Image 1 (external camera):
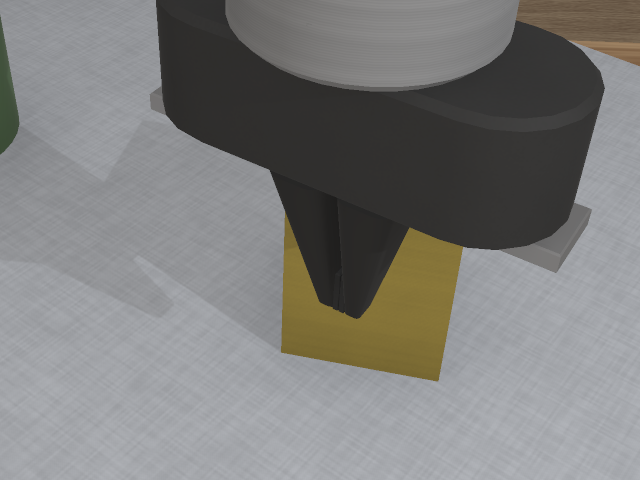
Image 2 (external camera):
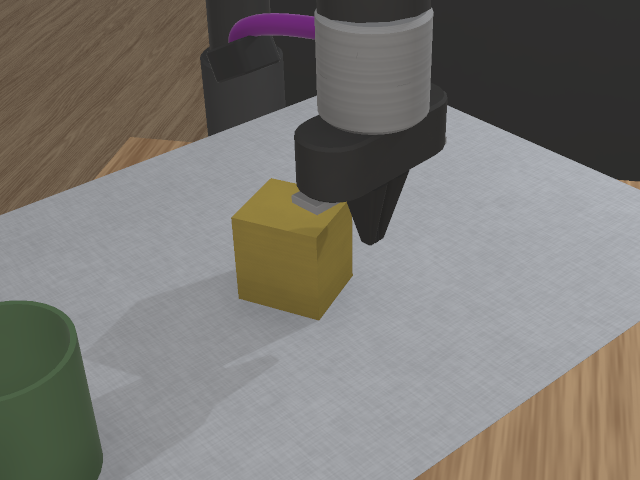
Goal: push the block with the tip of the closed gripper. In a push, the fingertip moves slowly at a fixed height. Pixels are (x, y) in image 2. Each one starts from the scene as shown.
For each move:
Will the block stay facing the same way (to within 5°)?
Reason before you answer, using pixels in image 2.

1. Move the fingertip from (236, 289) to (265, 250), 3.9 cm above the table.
Center of mass: (294, 247)
Looking along the push, its line passes 1.6 cm left of the center of mass.
Pushing on the left turns it clockwise.
Answer: No.

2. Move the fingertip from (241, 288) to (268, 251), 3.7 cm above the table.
Center of mass: (294, 247)
Looking along the push, its line passes 1.5 cm left of the center of mass.
Pushing on the left turns it clockwise.
Answer: No.
